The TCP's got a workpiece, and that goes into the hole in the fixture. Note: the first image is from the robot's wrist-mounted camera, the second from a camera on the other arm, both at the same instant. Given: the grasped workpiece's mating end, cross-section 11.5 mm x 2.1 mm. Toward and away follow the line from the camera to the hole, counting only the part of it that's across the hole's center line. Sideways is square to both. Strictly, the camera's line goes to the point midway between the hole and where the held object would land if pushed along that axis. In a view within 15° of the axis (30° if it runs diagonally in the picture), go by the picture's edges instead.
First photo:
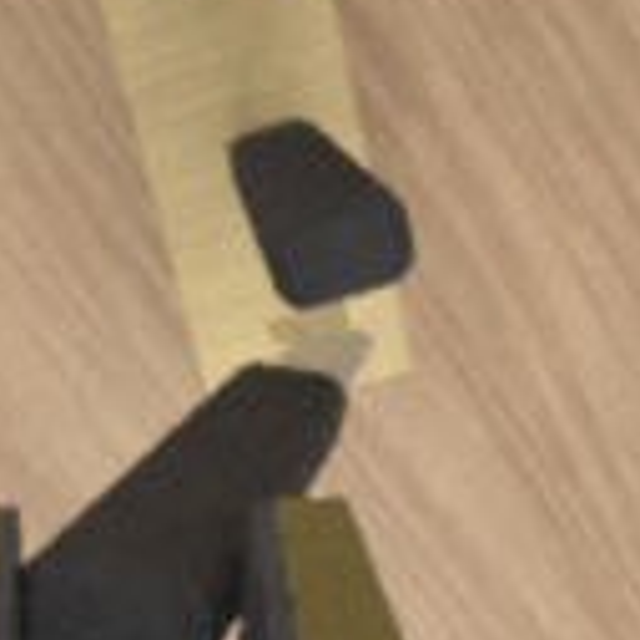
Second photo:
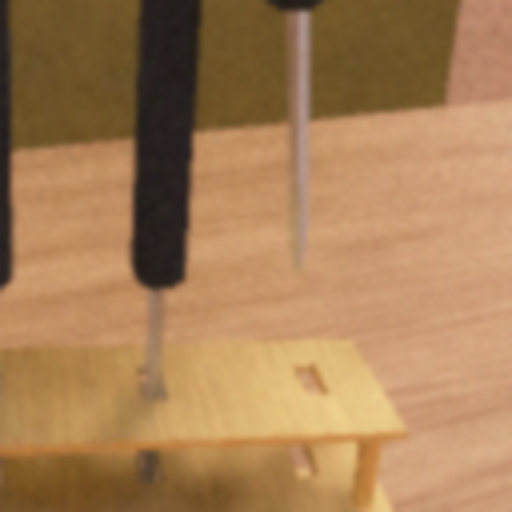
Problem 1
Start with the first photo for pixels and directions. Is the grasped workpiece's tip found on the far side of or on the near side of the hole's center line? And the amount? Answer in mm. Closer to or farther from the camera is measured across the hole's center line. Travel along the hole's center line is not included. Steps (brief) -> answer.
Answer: The first photo: tip at x=346, y=330, hole at x=308, y=323
The second photo: tip at x=298, y=267, hole at x=309, y=377
Let g be the gap along the axis, d the offset away from the first photo's camera, and s the offset to the right in the first photo
s ≈ 5.6 mm
In the first photo it looks 4.1 mm out along the axis: 0.26 g + 0.96 d - 0.04 s = 4.1
In the second photo it looks 23.7 mm out along the axis: 0.87 g + 0.25 d + 0.43 s = 23.7
Solving: g = 25.1 mm, d = -2.3 mm
Final answer: 2.3 mm to the near side
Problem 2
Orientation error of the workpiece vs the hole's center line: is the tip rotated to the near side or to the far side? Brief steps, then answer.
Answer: Tip at x=346, y=330
50 mm back along its center line: x=302, y=385
If it were straight, that would be at x=393, y=416
The difference has a component of 64.9 px to the near side
At about 6.59 px/mm, that's 64.9 / 6.59 = 9.8 mm
Its tail end leans asin(9.8 / 50) = 11° that way, so its tip points to the far side
Final answer: far side
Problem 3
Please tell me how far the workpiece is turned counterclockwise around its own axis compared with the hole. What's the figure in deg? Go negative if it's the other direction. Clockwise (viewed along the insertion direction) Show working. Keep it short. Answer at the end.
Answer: Across its tip, its midline runs from x=335, y=328 to x=357, y=332
Matched to the hole, that would run from x=335, y=333 to x=357, y=327
So it's rolled about 22° clockwise
Final answer: -22
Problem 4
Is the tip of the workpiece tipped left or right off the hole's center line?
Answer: right
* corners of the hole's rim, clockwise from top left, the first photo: x=272, y=323, x=339, y=303, x=344, y=323, x=277, y=342
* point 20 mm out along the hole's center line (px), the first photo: x=320, y=349
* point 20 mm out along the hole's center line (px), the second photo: x=318, y=298
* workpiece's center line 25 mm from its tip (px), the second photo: x=298, y=172
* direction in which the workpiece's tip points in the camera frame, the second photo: [0.08, 0.81, 0.58]
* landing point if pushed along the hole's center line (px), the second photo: x=288, y=367
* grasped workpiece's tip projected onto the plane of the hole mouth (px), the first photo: x=328, y=298
